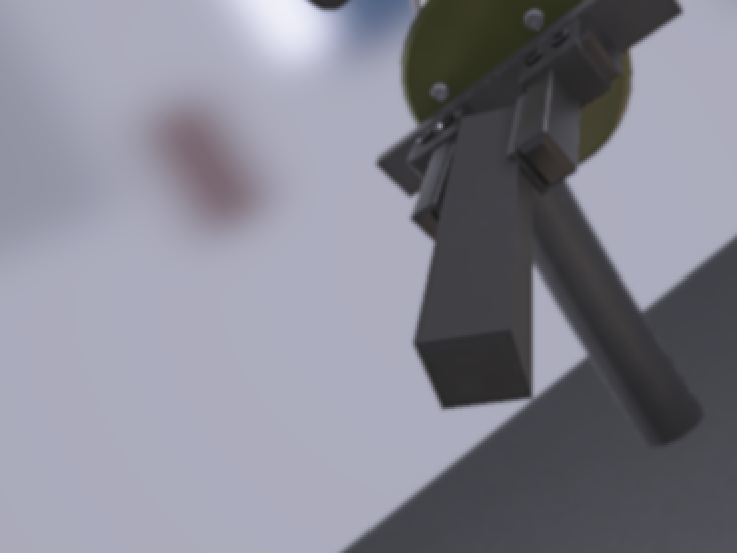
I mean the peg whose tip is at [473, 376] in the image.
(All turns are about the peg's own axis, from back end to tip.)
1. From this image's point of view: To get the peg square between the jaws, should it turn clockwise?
no
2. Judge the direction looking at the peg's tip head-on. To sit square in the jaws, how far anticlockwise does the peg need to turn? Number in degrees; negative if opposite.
26
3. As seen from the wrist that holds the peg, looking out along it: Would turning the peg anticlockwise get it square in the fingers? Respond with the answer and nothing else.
no
